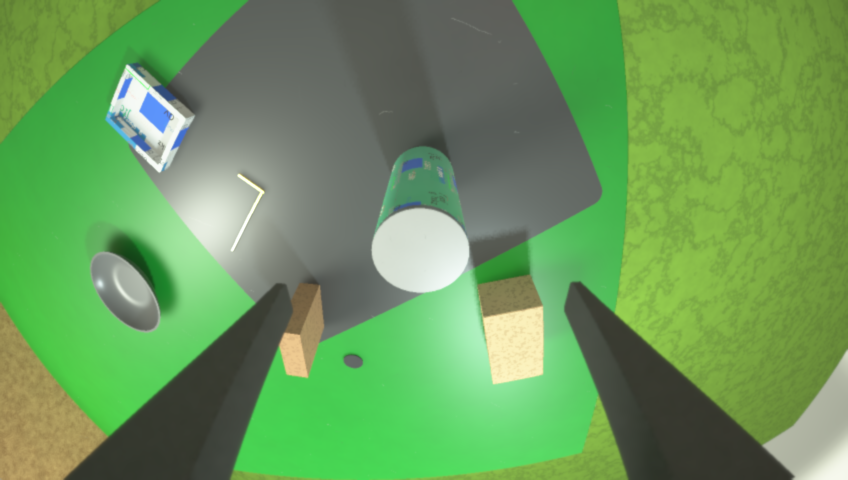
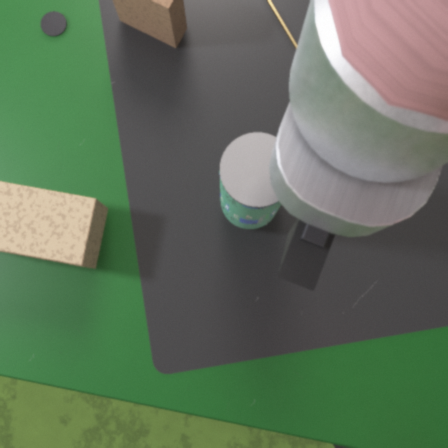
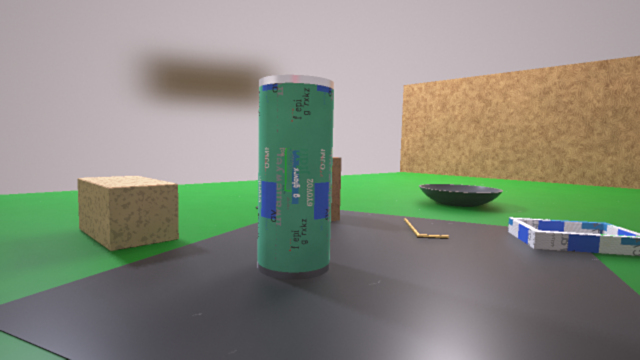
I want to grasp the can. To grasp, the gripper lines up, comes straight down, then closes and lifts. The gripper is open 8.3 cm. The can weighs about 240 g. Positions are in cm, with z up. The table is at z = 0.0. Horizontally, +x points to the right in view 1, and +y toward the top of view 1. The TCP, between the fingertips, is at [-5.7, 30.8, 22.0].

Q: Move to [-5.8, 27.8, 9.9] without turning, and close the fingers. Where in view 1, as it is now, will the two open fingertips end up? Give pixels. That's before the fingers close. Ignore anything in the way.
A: [359, 217] and [491, 216]

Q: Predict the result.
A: It's held firmly, and lifts cleanly.

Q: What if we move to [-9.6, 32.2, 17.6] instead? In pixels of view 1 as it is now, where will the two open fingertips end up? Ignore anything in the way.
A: [233, 200] and [434, 194]

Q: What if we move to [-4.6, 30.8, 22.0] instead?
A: [325, 298] and [600, 293]
